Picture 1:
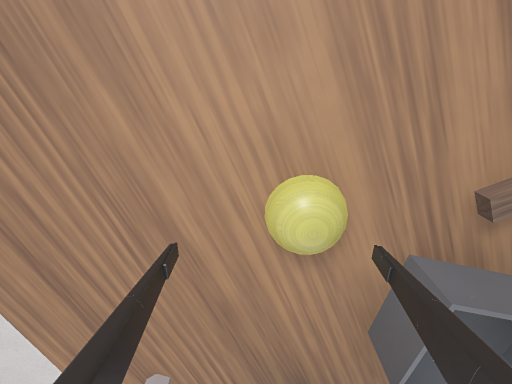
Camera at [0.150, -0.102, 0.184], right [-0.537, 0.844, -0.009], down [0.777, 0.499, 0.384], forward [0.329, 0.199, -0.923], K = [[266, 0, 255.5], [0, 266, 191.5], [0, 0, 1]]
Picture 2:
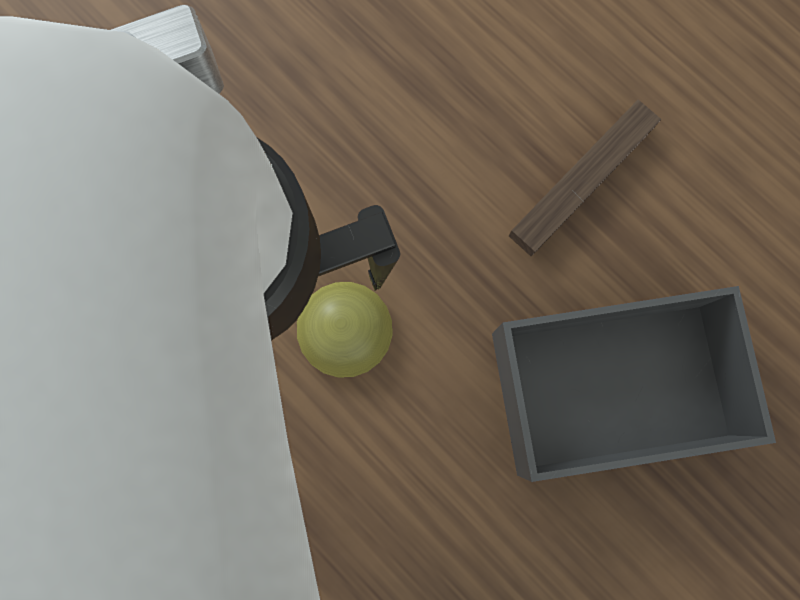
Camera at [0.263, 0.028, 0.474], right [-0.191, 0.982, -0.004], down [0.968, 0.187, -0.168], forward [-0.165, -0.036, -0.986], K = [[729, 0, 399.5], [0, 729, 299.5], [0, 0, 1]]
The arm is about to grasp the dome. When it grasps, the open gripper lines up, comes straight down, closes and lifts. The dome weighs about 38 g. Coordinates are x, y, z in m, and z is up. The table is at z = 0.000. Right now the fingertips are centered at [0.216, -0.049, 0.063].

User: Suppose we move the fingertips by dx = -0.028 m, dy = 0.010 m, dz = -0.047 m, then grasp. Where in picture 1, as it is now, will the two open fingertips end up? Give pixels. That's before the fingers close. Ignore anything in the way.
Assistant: [229, 186] and [384, 188]

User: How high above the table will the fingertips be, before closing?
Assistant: 0.017 m

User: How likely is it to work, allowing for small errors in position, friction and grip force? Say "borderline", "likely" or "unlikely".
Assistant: unlikely
